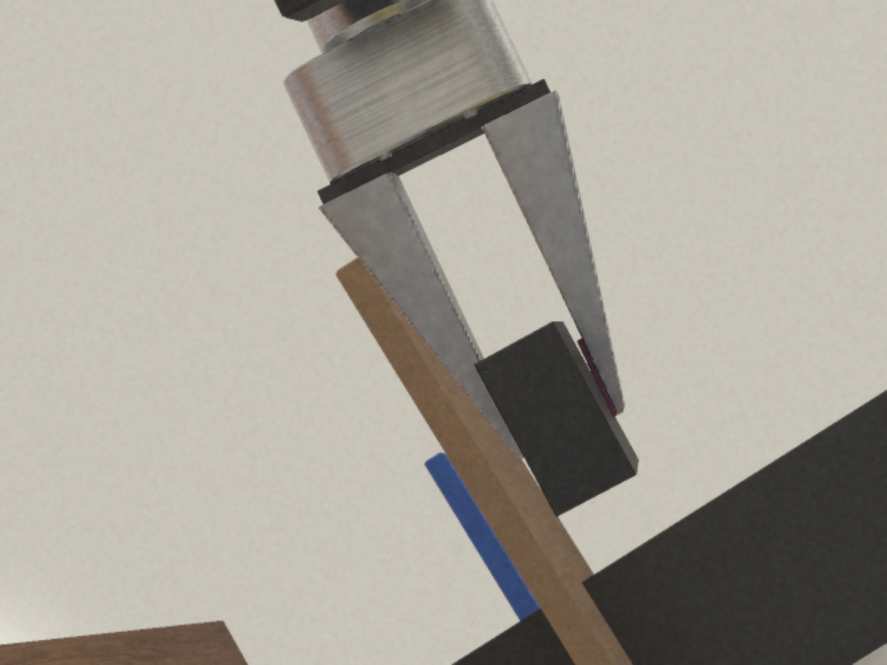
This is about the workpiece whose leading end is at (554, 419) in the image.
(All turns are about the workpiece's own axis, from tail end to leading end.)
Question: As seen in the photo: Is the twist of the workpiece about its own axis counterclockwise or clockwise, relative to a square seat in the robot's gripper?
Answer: counterclockwise
